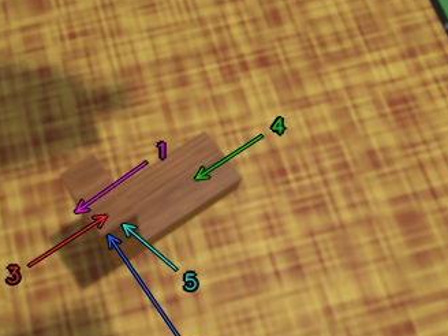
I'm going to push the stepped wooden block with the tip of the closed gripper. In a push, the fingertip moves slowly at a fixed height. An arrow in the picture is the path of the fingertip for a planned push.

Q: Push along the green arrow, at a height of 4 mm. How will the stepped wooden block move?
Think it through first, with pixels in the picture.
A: The push goes from (261, 136) to (196, 178).
In the picture, it goes mostly left.
The center of mass is at (141, 203). Projected to the push's height, it's at (142, 213).
The push's line passes through the center of mass.
Pushing left, through the center of mass, slides it with almost no turn.
Answer: It slides along with almost no turn.
